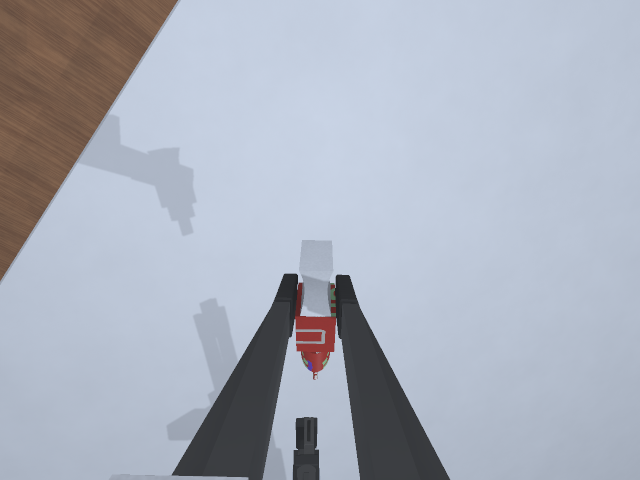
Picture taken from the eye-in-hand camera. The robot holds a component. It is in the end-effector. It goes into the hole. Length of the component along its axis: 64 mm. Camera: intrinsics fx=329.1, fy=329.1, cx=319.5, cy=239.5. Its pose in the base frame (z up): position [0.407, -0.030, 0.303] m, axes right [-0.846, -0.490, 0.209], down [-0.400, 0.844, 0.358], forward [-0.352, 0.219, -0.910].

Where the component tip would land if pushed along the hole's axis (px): (313, 440)

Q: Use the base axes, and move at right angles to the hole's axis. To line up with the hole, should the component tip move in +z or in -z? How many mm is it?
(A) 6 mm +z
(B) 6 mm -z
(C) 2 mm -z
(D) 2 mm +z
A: B

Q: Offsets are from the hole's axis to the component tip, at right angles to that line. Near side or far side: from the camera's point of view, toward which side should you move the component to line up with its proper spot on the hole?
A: Far side

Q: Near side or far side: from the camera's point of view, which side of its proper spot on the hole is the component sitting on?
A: Near side

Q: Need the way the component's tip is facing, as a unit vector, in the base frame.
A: [-0.52, 0.83, -0.20]
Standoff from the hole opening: 63 mm

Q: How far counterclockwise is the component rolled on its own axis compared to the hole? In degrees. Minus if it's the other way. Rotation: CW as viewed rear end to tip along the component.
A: -2
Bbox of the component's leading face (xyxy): [313, 358, 317, 380]
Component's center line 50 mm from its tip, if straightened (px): (317, 284)

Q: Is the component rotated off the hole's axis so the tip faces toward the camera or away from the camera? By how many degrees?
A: Away, 1°
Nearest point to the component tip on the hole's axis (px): (310, 358)
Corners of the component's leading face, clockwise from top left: (313, 358), (317, 358), (317, 380), (313, 379)
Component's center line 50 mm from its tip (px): (316, 285)
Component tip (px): (315, 369)
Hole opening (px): (309, 430)
